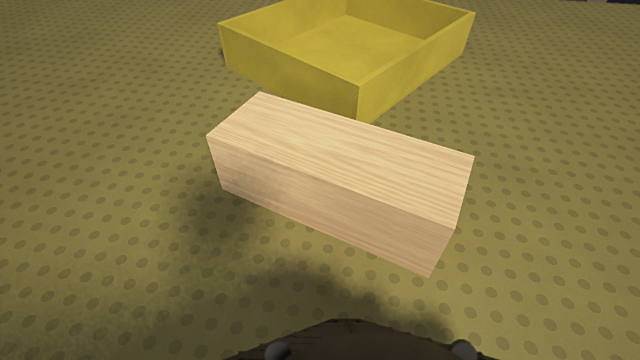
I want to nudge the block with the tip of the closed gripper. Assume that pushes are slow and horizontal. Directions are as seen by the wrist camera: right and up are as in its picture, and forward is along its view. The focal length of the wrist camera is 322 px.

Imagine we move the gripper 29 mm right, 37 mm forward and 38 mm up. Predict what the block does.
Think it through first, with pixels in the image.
The push goes from [345, 330] to [401, 211].
In the image, it goes mostly up.
The center of mass is at [334, 174]. Projected to the push's height, it's at [334, 185].
The push's line passes right of the center of mass.
Pushing up, right of the center of mass, turns it counterclockwise.
Answer: It slides, and turns counterclockwise by about 20° (seen from above).
